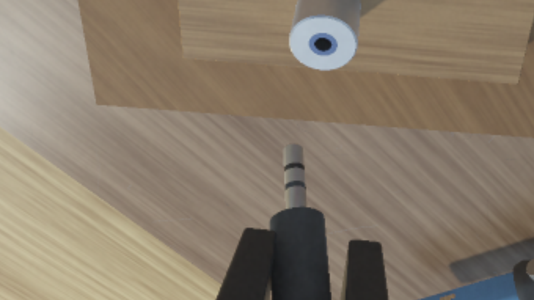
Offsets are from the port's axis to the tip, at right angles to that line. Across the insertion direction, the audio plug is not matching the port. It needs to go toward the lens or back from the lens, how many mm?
Back from the lens, 1.6 mm.
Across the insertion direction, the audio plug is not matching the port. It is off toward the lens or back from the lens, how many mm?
Toward the lens, 1.6 mm.
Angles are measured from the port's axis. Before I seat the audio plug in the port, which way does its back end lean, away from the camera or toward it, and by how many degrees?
Away from the camera, by 11 degrees.
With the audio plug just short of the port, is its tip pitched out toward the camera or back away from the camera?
Out toward the camera
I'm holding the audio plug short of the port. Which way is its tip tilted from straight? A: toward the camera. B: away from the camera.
A
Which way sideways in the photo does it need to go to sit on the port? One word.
right
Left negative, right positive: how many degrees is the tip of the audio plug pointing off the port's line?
-11°
